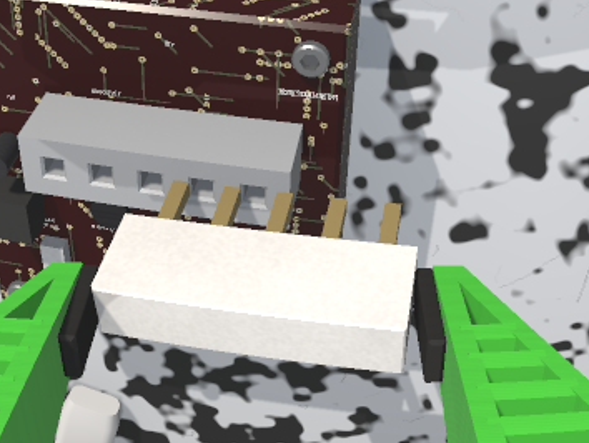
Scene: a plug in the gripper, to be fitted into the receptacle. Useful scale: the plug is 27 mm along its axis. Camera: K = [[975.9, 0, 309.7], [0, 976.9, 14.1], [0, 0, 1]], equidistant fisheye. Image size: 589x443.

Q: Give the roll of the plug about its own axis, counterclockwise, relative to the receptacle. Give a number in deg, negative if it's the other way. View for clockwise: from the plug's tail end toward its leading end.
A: 3

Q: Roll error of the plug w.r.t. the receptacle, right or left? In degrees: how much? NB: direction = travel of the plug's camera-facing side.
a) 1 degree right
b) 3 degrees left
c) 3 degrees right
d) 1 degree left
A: b

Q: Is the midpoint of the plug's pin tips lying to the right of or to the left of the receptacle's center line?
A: Right

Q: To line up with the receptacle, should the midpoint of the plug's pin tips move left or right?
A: Left

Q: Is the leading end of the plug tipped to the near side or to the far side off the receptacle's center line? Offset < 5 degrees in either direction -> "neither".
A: neither

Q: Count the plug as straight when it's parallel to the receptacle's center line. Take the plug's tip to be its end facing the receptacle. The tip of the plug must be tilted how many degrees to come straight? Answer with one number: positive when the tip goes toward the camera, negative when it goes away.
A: -3°

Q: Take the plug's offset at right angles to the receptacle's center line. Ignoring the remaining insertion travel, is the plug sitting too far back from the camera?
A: No.
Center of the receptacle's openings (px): (150, 183)
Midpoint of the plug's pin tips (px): (285, 198)
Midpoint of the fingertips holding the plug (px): (256, 287)
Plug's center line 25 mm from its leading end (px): (248, 323)
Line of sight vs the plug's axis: 43 degrees
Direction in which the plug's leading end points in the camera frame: [0.17, -0.50, 0.85]
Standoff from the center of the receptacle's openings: 0.9 mm
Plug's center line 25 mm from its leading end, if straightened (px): (255, 318)
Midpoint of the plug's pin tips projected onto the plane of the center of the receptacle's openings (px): (286, 195)
